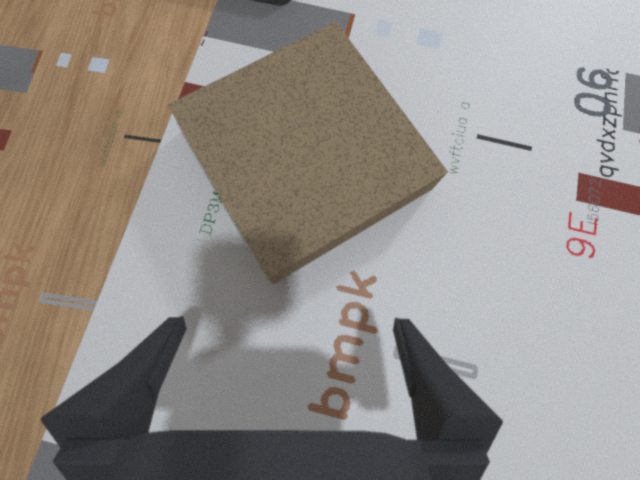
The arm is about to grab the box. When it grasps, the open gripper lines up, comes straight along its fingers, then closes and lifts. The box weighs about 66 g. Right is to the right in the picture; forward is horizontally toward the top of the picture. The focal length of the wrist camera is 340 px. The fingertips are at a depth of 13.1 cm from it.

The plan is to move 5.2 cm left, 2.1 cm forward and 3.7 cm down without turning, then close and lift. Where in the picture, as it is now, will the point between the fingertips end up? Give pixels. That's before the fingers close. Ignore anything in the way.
[192, 279]

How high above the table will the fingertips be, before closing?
0.9 cm

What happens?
A finger hits the box on the way in.

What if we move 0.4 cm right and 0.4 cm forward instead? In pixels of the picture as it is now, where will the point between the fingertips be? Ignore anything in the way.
[300, 313]

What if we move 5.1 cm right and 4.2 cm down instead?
[396, 322]

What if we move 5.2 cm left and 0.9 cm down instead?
[163, 322]

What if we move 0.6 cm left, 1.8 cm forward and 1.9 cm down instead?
[280, 282]
